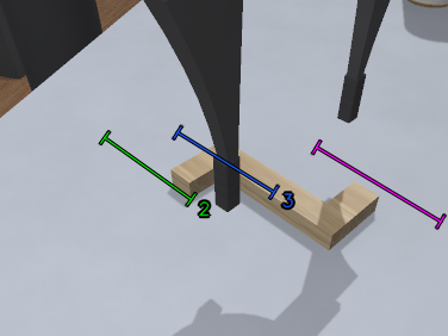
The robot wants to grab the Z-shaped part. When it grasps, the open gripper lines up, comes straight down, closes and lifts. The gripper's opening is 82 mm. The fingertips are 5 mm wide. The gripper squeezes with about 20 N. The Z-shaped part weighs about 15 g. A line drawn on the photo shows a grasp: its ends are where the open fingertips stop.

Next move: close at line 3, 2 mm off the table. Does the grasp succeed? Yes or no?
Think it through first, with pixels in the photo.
Open fingertips: (177, 132) and (273, 192)
Way in: a finger hits the Z-shaped part at (271, 184).
Answer: No
